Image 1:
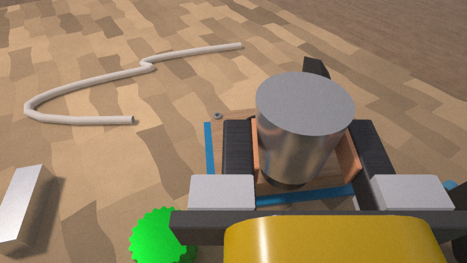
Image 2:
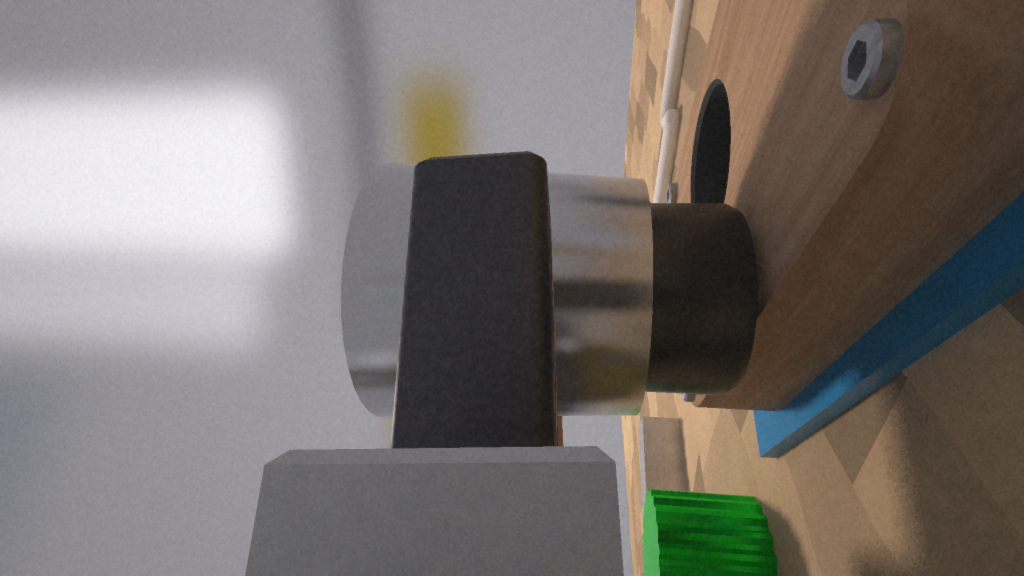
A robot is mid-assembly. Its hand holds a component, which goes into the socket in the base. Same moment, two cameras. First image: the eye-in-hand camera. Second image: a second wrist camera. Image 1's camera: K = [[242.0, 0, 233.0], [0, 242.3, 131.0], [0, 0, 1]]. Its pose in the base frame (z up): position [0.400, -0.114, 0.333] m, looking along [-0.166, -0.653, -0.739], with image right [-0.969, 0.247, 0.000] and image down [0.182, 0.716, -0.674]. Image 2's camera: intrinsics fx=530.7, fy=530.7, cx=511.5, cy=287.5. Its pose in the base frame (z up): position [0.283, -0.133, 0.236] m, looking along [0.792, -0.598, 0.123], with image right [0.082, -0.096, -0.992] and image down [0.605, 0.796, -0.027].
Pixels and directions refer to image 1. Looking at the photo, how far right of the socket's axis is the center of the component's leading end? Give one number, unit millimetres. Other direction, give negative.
17.9

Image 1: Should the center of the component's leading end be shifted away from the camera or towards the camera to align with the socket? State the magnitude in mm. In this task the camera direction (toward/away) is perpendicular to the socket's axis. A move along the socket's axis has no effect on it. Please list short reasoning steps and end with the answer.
Image 1: tip at (284, 169), socket at (262, 130)
Image 2: tip at (727, 299), socket at (707, 165)
Let g be the gap along the axis, d the offset away from image 1's camera, and s the offset to the right in image 1
s ≈ 17.9 mm
In image 1 it looks -20.8 mm out along the axis: 0.68 g + 0.73 d - 0.06 s = -20.8
In image 2 it looks -4.4 mm out along the axis: 0.98 g + 0.08 d - 0.2 s = -4.4
Solving: g = 1.5 mm, d = -28.4 mm
Final answer: away, 28.4 mm

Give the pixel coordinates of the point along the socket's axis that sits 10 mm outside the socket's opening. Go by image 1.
(264, 120)

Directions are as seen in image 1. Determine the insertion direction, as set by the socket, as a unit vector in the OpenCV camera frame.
[0.00, 0.67, 0.74]

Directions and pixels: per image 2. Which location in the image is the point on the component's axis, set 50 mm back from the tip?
(413, 290)

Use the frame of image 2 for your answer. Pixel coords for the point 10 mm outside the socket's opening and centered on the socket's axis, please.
(654, 165)

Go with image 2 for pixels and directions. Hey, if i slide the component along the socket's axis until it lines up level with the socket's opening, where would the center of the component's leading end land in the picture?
(737, 299)

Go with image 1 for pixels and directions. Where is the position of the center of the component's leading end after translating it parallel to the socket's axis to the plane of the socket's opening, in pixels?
(284, 170)
